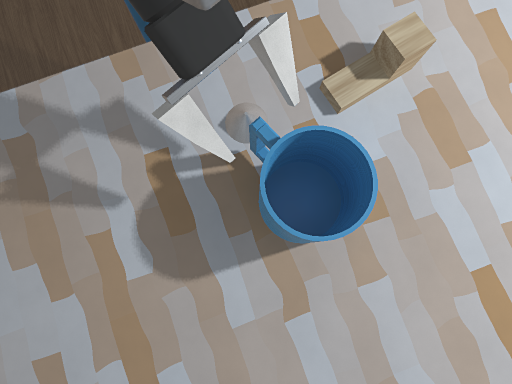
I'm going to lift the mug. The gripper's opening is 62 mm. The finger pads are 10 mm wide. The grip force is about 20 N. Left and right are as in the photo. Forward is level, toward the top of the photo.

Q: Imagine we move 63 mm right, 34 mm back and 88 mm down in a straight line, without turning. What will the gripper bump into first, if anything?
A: The mug
